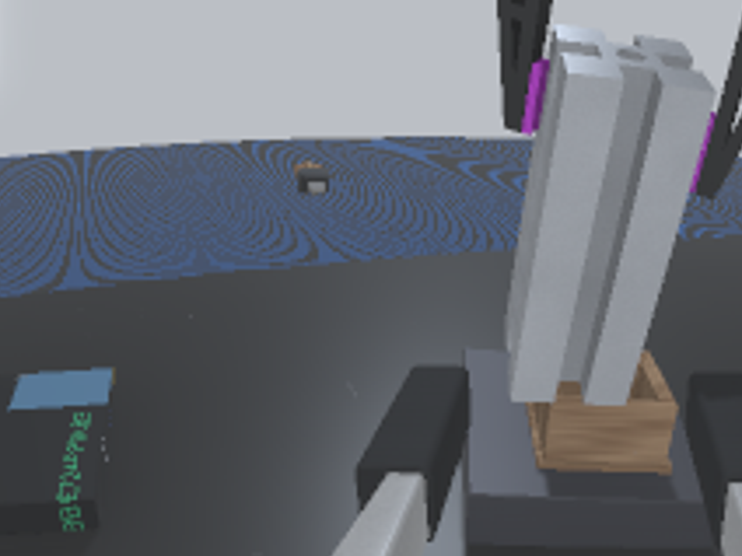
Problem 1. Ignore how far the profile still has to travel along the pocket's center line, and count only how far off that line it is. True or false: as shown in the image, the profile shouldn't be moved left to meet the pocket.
True
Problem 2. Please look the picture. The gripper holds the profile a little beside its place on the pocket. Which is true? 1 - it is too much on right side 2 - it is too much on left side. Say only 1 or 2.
2
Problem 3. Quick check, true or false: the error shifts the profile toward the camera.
True
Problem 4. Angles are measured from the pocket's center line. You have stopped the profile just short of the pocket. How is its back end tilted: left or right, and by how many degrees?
Right, 4°
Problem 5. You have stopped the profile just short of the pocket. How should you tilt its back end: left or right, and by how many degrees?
Left, 4°
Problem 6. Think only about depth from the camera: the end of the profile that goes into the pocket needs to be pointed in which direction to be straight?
Toward the camera
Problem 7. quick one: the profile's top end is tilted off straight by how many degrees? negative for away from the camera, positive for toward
+17°
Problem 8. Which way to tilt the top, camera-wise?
Away from the camera.
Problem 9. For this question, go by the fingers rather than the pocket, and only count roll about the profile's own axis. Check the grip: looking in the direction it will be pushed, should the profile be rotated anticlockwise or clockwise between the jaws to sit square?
It should be rotated clockwise between the jaws.
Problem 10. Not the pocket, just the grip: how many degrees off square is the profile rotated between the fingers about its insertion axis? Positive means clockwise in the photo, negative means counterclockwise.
-29°
